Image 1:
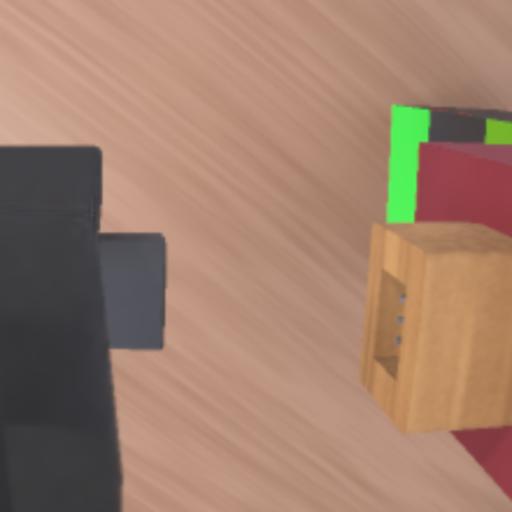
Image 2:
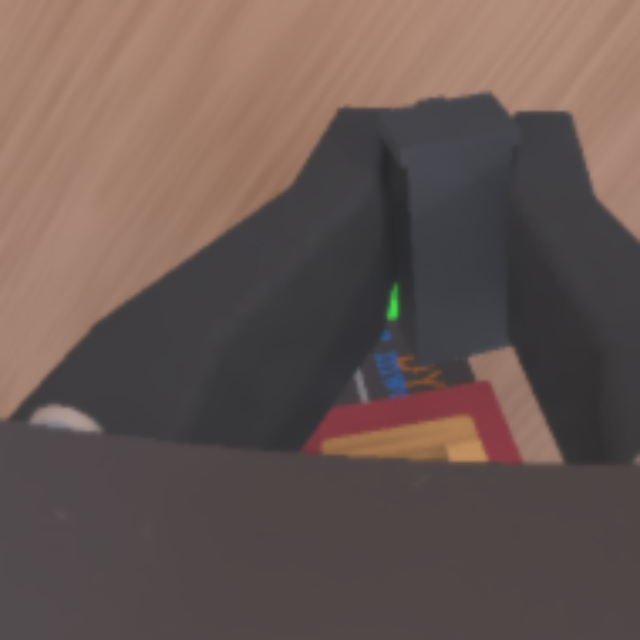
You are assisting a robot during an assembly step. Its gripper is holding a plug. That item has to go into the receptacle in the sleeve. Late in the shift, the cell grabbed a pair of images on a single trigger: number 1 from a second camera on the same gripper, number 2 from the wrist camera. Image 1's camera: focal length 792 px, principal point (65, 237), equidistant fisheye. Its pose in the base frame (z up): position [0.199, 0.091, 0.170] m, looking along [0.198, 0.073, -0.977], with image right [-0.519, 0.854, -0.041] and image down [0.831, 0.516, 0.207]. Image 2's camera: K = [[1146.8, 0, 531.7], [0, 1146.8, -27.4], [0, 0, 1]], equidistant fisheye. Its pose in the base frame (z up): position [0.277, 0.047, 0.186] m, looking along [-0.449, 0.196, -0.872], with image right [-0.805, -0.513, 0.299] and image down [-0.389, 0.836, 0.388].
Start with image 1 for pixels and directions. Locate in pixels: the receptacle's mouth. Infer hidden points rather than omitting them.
(389, 323)

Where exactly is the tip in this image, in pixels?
(164, 289)

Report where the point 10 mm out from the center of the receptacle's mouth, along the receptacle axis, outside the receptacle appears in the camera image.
(304, 325)

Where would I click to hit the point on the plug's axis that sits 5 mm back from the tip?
(114, 288)

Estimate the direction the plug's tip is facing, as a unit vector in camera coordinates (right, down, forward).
[1.00, 0.02, -0.08]

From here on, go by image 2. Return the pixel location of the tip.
(454, 338)

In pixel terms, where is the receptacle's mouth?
(409, 474)

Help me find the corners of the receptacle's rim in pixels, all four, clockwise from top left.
(361, 459), (444, 444), (460, 488), (373, 505)

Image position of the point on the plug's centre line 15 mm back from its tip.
(450, 225)

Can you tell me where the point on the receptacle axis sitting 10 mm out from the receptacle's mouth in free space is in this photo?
(405, 420)

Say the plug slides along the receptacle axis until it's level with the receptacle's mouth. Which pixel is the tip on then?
(461, 491)

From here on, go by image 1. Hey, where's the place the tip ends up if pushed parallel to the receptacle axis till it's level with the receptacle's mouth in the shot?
(408, 286)

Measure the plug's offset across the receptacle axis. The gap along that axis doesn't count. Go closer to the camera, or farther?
Farther.

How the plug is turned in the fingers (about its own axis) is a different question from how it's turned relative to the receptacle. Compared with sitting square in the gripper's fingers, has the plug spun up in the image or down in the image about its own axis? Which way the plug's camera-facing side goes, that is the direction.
Up

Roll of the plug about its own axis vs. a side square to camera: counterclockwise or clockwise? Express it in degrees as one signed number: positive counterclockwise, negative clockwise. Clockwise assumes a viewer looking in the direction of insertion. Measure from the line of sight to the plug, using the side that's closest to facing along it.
-11

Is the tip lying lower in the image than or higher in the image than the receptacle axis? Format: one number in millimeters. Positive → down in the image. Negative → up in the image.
-3.9

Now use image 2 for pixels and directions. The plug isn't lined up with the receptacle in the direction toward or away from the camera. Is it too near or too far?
Too near

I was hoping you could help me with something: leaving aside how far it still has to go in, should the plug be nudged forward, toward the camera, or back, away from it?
back
